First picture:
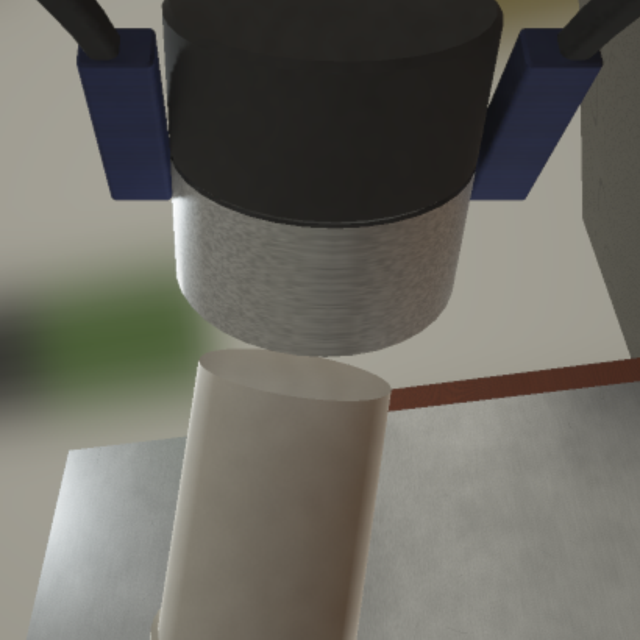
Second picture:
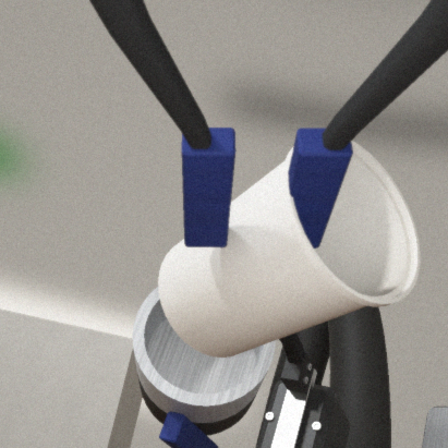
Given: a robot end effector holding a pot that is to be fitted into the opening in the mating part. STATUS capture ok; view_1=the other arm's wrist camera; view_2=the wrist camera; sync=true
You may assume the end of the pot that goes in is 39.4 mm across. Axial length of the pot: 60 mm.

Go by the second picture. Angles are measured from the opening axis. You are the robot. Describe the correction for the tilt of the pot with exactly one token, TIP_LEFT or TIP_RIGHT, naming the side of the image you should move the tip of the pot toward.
TIP_RIGHT
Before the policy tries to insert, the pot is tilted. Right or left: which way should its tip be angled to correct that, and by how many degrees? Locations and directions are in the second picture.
Right, 31 degrees
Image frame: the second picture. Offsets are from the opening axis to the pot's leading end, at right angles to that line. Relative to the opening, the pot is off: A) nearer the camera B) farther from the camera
B
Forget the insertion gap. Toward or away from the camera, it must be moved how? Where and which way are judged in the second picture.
Toward the camera
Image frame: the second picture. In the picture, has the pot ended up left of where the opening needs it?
No
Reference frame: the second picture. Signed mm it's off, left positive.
-0.8 mm
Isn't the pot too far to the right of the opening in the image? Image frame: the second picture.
Yes
